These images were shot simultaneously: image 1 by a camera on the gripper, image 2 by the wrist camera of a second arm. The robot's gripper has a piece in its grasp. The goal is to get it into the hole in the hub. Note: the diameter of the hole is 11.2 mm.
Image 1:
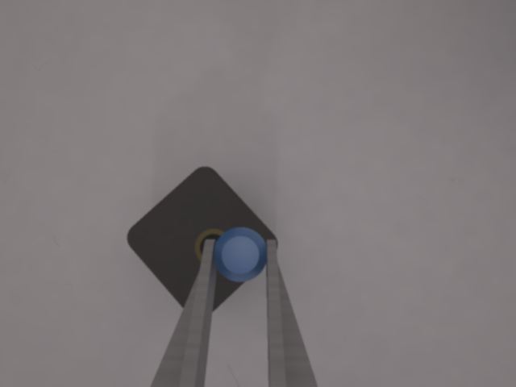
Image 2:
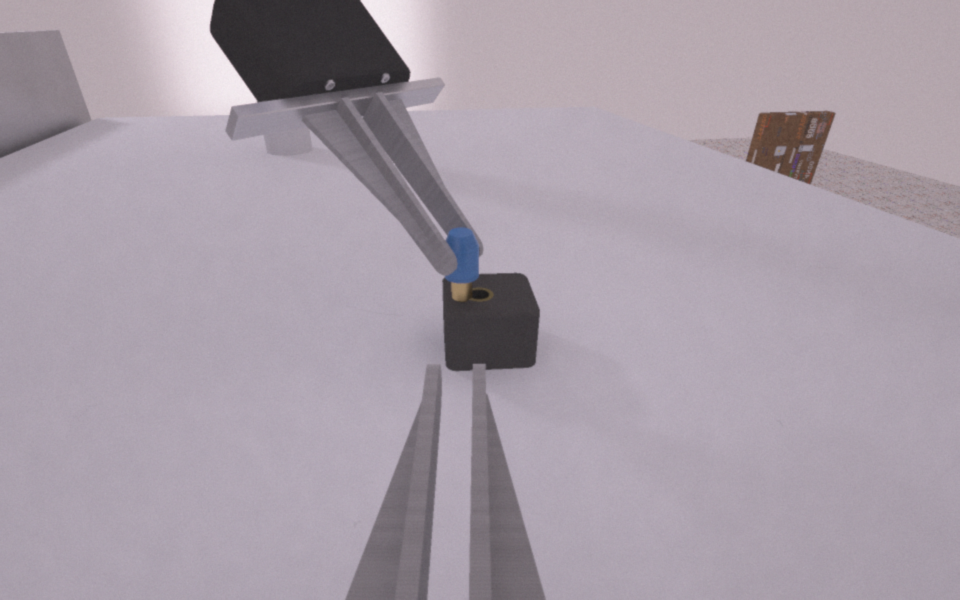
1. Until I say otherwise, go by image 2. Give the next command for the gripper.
Swing the piece's tail end 3° further from the camera, pivoting on its tip. Shift the piece 9.0 mm to the right and 8.2 mm further from the camera. Then slide it straight in.
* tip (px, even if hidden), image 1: (241, 252)
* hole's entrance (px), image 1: (213, 247)
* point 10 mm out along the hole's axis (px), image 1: (209, 248)
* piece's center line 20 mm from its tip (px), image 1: (241, 253)
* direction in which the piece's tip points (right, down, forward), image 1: [-0.03, 0.14, 0.99]
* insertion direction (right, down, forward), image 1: [0.01, 0.13, 0.99]
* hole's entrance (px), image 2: (479, 294)
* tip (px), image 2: (462, 298)
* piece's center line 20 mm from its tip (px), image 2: (461, 264)
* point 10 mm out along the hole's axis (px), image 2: (479, 277)
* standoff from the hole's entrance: 2.1 mm
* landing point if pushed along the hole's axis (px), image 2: (462, 301)
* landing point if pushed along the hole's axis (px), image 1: (242, 252)

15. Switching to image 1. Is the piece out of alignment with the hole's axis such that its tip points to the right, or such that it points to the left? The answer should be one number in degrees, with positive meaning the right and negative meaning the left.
-3
